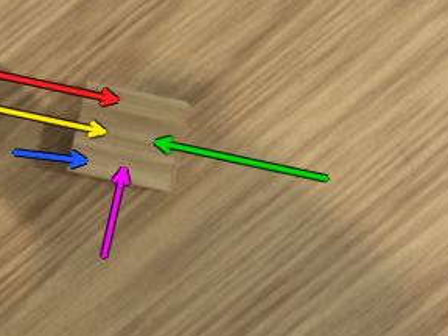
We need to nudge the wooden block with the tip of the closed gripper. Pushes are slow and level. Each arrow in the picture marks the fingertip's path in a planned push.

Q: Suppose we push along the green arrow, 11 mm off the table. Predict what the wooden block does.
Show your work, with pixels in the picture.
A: The push goes from [326, 178] to [157, 142].
In the picture, it goes mostly left.
The center of mass is at [130, 137].
The push's line passes through the center of mass.
Pushing left, through the center of mass, slides it with almost no turn.
Answer: It slides along with almost no turn.
